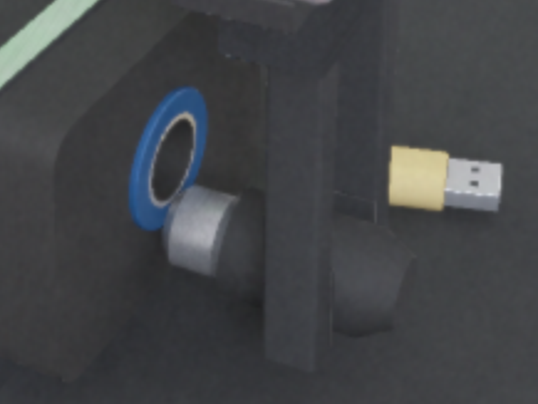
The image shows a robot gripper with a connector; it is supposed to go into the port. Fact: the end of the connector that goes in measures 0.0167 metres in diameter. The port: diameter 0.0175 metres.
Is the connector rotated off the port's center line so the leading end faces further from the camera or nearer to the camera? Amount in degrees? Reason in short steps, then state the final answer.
Leading end at x=173, y=221
30 mm back along its center line: x=313, y=264
If it were straight, that would be at x=308, y=268
The difference has a component of 4.4 px further from the camera
At about 1.62 px/mm, that's 4.4 / 1.62 = 2.7 mm
Its tail end leans asin(2.7 / 30) = 5° that way, so its leading end points nearer to the camera
=> Nearer, 5°

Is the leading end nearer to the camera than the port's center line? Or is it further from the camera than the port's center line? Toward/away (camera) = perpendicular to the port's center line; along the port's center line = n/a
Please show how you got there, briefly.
Leading end at x=173, y=221, port at x=172, y=159
Gap along the axis ≈ 0.7 mm
Pushed straight in, it lands at x=170, y=220
Its miss has a component of 16.9 px further from the camera
Scale that way ≈ 1.93 px/mm
Offset = 16.9 / 1.93 = 8.8 mm
=> Further

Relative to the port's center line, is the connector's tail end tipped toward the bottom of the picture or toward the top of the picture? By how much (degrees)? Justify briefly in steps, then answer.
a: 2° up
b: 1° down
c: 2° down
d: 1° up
Leading end at x=173, y=221
30 mm back along its center line: x=313, y=264
If it were straight, that would be at x=308, y=268
The difference has a component of 4.8 px toward the top of the picture
At about 5.14 px/mm, that's 4.8 / 5.14 = 0.9 mm
Its tail end leans asin(0.9 / 30) = 2° that way, so its leading end points toward the bottom of the picture
=> a

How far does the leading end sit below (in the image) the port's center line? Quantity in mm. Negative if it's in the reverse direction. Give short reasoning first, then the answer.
Leading end at x=173, y=221, port at x=172, y=159
Gap along the axis ≈ 0.7 mm
Pushed straight in, it lands at x=170, y=220
Its miss has a component of 57.6 px toward the bottom of the picture
Scale that way ≈ 5.02 px/mm
Offset = 57.6 / 5.02 = 11.5 mm
=> 11.5

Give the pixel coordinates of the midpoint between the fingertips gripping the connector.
x=326, y=303

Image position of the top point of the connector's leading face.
x=182, y=193

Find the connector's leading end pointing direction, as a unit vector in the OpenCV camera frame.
[-0.91, -0.24, 0.35]

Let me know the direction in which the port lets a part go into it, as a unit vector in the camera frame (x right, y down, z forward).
[-0.87, -0.24, 0.43]

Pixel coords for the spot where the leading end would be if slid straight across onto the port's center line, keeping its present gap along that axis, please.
x=176, y=160

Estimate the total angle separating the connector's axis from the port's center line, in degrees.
5°
